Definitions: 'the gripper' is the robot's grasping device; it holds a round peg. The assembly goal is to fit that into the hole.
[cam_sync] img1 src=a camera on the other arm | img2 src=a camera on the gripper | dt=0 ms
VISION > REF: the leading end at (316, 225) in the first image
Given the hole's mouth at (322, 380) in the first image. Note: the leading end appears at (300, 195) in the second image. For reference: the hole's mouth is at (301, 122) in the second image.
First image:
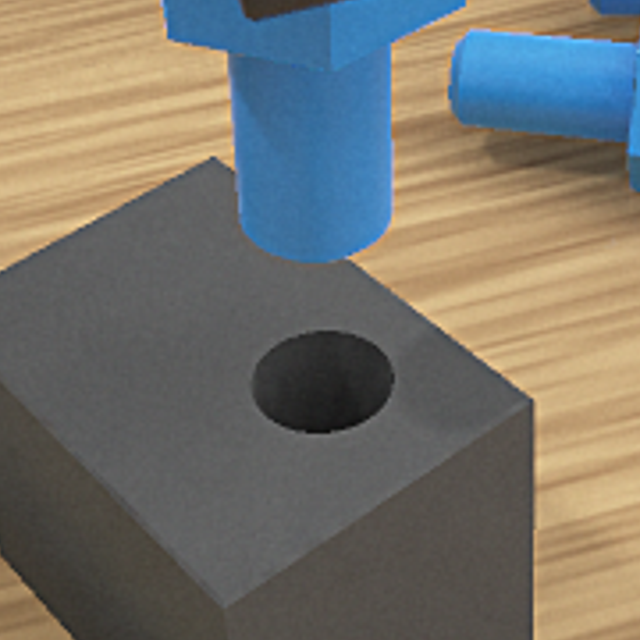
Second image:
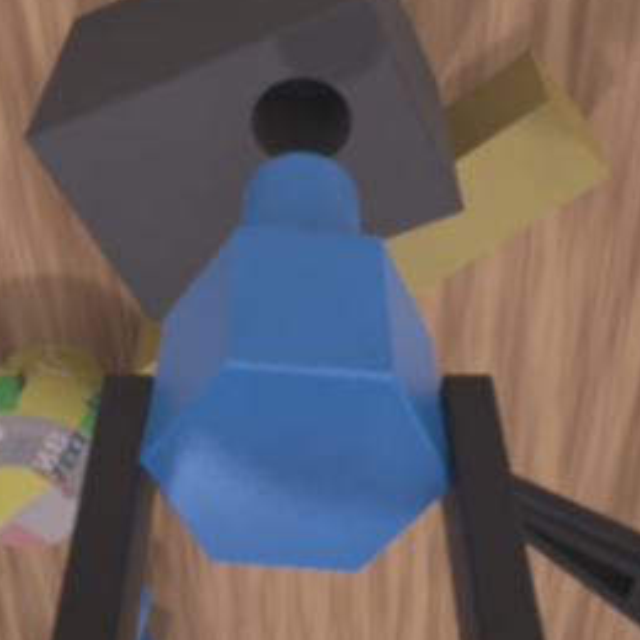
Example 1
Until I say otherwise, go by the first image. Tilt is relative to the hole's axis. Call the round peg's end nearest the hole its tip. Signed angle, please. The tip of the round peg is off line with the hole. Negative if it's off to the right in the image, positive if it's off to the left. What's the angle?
2°
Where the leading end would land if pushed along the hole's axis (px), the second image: (301, 116)
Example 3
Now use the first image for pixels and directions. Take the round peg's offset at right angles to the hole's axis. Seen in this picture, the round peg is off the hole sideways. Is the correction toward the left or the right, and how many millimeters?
Toward the left, 1 mm
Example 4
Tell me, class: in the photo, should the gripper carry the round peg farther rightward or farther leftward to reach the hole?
It should carry it farther leftward.
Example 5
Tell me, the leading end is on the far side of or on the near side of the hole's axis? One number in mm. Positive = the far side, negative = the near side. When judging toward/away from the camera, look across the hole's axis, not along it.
0
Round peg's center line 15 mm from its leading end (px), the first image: (311, 111)
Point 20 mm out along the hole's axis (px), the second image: (300, 190)
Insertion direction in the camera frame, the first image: [0.08, 0.77, 0.64]
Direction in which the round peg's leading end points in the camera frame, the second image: [0.01, -0.52, 0.86]
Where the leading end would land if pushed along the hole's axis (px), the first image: (331, 378)
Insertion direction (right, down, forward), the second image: [0.01, -0.55, 0.83]
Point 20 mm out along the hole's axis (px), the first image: (308, 248)
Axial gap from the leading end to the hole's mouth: 23 mm
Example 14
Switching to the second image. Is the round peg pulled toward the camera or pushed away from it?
pulled
